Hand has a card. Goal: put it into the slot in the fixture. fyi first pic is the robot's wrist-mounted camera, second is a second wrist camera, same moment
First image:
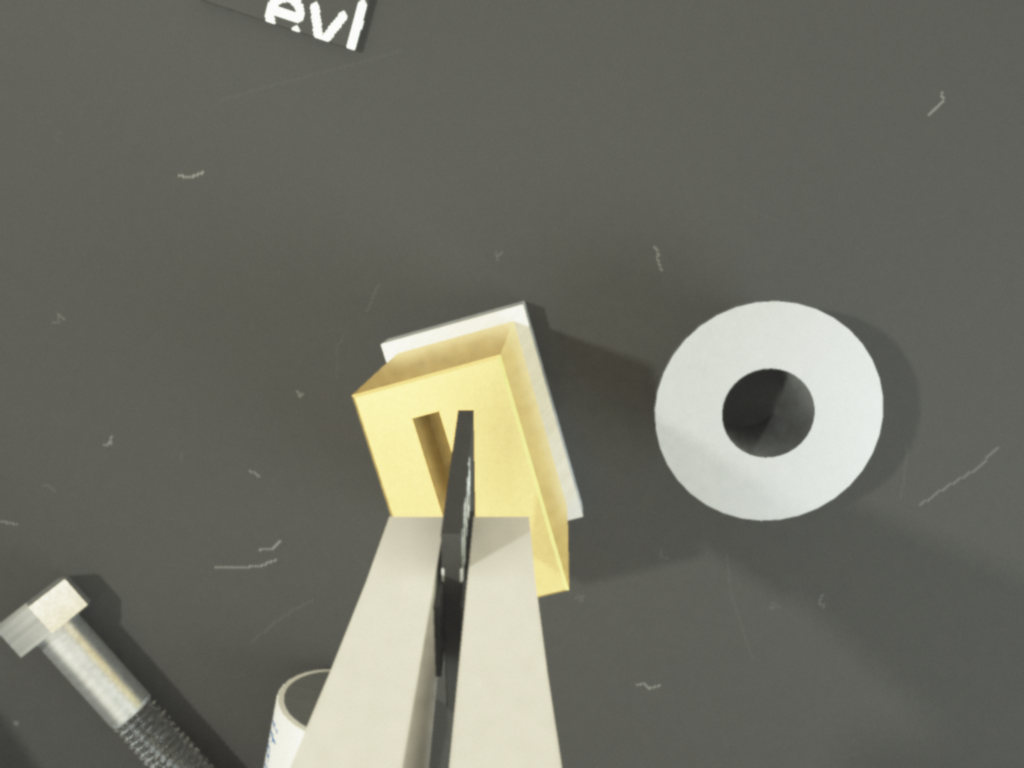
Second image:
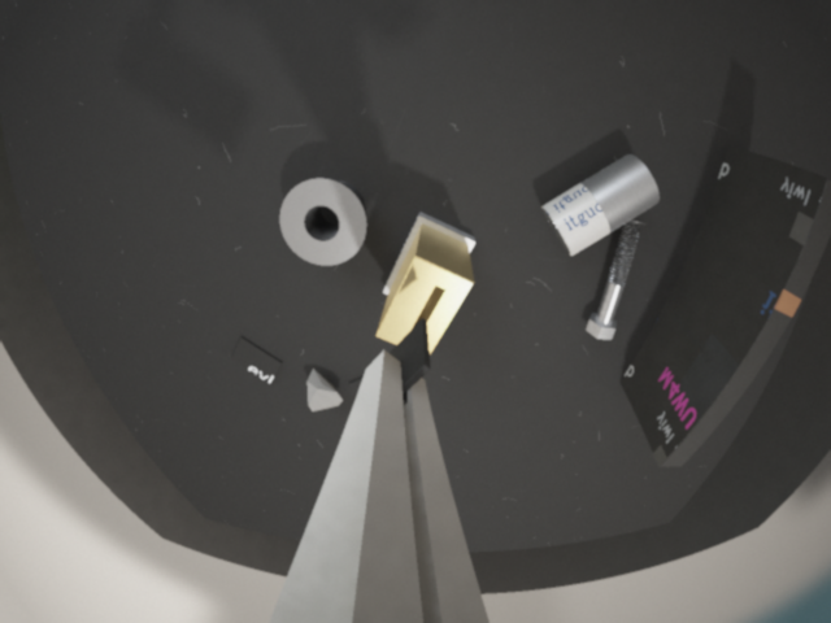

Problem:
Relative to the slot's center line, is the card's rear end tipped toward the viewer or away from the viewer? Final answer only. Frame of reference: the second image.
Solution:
toward
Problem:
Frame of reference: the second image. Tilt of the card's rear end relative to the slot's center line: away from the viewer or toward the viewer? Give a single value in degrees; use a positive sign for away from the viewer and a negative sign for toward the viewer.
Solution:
-10
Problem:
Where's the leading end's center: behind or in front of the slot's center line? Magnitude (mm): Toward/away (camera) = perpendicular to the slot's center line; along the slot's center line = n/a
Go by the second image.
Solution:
2.6 mm behind
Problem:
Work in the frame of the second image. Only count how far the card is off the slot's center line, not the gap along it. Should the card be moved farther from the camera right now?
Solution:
No
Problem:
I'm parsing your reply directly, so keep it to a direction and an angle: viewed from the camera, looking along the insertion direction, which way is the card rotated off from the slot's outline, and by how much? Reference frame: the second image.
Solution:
clockwise 16°
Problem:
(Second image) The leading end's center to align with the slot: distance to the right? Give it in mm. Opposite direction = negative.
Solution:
7.1
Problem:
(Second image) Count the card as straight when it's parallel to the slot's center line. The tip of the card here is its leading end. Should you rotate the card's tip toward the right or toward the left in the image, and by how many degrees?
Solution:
Toward the right, 3°
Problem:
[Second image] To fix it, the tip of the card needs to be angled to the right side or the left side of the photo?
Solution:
It needs to be angled to the right side.
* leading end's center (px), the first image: [467, 490]
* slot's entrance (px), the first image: [450, 493]
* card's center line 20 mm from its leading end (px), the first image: [459, 571]
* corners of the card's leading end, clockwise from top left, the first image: [458, 409], [473, 409], [476, 565], [461, 565]
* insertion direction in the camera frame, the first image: [0.05, -0.19, 0.98]
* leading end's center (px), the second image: [402, 343]
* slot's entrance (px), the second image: [425, 314]
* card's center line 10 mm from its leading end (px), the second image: [401, 356]
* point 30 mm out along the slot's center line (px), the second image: [420, 364]
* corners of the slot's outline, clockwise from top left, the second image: [435, 285], [446, 289], [416, 341], [406, 337]
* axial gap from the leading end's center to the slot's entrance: 16.8 mm
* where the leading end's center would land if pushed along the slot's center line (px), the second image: [406, 317]
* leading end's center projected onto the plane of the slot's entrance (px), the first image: [478, 456]
